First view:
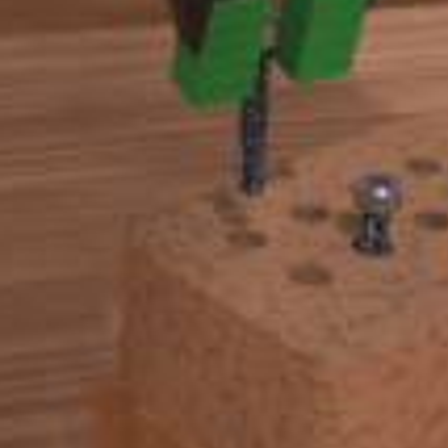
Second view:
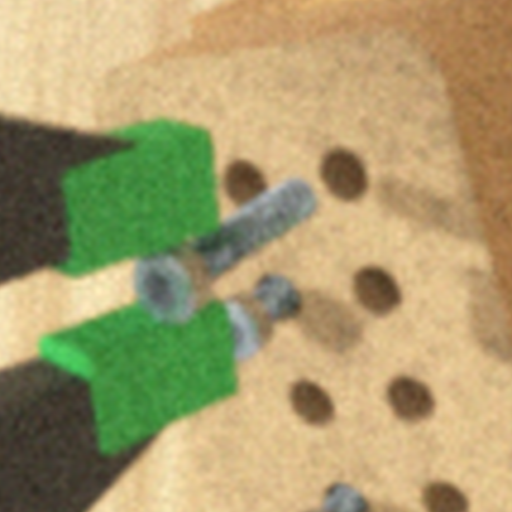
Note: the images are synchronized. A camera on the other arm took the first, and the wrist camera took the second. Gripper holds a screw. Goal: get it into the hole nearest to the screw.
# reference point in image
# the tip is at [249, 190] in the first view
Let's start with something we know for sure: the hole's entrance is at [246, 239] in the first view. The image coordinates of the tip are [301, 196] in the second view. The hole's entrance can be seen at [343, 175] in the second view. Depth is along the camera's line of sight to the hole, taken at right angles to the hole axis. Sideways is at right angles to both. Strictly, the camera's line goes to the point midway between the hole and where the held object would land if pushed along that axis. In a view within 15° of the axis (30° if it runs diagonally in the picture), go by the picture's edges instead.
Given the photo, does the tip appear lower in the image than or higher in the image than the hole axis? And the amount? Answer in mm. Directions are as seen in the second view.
0.6 mm higher
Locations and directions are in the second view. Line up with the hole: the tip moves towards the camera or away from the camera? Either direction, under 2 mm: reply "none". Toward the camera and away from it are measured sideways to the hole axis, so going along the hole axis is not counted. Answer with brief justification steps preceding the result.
The second view: tip at [301, 196], hole at [343, 175]
The first view: tip at [249, 190], hole at [246, 239]
Let g be the gap along the axis, d the offset away from the second view's camera, and s the offset downward in the second view
s ≈ -0.6 mm
In the second view it looks 4.6 mm out along the axis: 0.55 g + 0.84 d = 4.6
In the first view it looks 6.4 mm out along the axis: 0.87 g - 0.19 d + 0.45 s = 6.4
Solving: g = 7.8 mm, d = 0.4 mm
=> none
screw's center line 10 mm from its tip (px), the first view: [253, 122]
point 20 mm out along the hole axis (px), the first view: [253, 104]
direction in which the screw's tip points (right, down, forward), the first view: [-0.01, 0.90, 0.44]
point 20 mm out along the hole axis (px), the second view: [243, 243]
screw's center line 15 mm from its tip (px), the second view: [220, 249]
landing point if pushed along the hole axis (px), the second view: [337, 171]
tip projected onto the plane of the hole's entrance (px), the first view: [247, 241]
